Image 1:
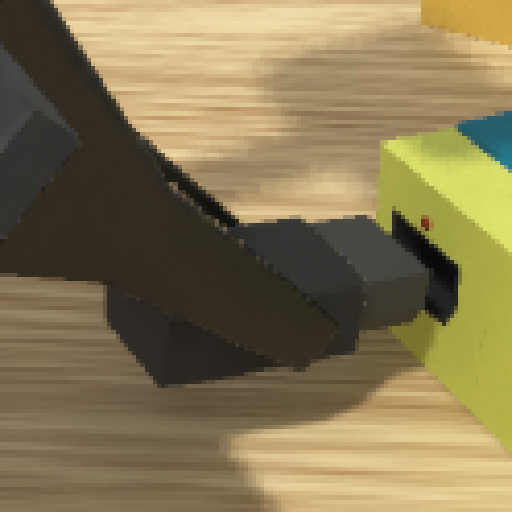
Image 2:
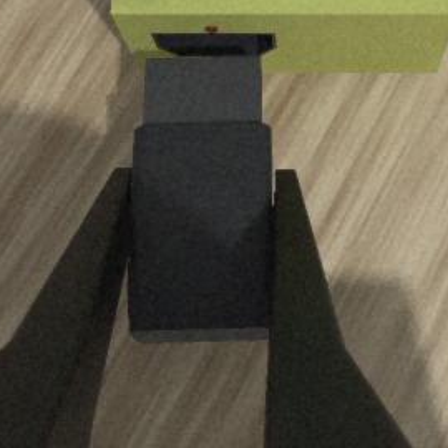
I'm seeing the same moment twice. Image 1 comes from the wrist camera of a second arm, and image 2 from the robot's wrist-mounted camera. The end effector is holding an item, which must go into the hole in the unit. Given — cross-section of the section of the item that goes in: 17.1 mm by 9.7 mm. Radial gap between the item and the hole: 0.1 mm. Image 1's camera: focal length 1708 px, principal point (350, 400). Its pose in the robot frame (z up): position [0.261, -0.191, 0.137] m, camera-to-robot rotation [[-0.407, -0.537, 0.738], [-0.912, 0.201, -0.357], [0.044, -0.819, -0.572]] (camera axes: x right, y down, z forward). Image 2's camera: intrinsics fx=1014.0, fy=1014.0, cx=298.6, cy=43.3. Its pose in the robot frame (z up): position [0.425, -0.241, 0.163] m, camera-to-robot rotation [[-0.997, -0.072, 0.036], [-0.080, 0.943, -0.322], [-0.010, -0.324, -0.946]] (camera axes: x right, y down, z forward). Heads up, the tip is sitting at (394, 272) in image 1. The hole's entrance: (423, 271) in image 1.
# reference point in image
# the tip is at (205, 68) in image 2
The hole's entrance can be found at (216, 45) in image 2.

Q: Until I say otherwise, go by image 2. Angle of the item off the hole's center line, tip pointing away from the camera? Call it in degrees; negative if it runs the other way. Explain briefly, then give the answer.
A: Tip at (205, 68)
30 mm back along its center line: (203, 265)
If it were straight, that would be at (198, 269)
The difference has a component of 2.3 px towards the camera
At about 0.81 px/mm, that's 2.3 / 0.81 = 2.8 mm
Its rear end leans asin(2.8 / 30) = 5° that way, so its tip points away from the camera
=> +5
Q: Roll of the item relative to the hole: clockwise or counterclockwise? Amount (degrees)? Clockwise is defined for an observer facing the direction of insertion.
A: 1° clockwise
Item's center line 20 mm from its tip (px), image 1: (268, 293)
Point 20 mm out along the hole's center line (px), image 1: (296, 302)
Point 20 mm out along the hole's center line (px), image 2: (212, 173)
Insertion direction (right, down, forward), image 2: [0.00, -0.95, 0.32]
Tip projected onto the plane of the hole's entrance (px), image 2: (206, 45)
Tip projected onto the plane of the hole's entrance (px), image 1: (417, 266)
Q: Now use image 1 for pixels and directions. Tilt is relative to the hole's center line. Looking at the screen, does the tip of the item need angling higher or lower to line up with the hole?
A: Higher
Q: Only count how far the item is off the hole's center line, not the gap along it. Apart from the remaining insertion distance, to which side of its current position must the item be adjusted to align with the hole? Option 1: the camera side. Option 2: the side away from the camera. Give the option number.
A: 1
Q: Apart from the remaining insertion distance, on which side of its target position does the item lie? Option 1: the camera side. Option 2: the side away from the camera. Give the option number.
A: 2
